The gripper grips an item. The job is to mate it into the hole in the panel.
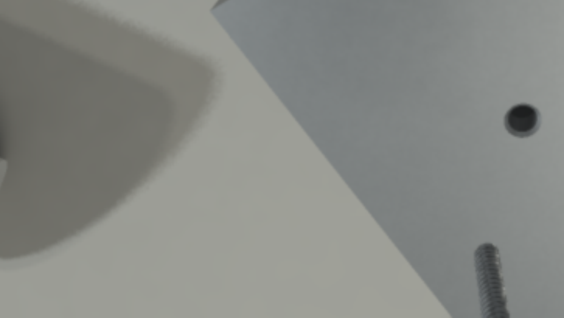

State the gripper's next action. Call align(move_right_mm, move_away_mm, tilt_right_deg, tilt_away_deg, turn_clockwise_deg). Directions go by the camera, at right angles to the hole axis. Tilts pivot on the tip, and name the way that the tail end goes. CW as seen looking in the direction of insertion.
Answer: align(5.2, -1.3, -5, -2, 0)
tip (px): [486, 252]
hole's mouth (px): [522, 120]
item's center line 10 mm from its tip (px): [494, 309]
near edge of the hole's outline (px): [522, 107]
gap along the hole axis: 30.0 mm
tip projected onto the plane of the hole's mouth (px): [487, 130]
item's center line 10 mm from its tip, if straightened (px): [485, 308]
